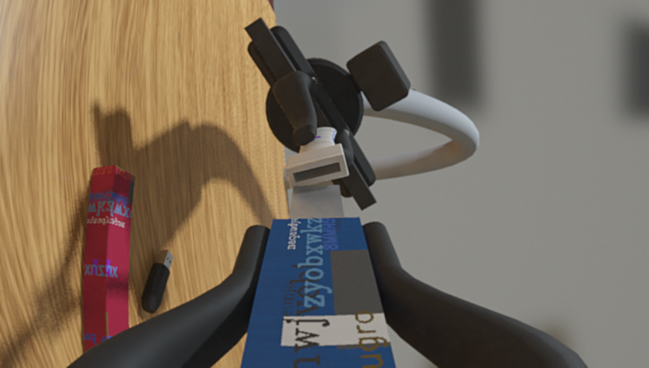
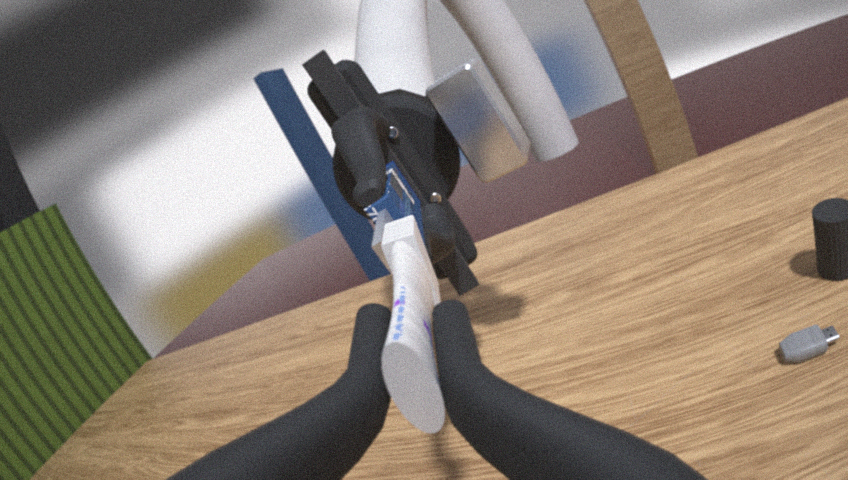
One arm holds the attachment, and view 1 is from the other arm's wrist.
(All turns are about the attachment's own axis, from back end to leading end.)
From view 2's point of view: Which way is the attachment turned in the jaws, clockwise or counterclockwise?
counterclockwise
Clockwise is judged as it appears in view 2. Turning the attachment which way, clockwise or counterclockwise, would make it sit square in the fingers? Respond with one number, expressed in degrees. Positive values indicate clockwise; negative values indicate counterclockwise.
17
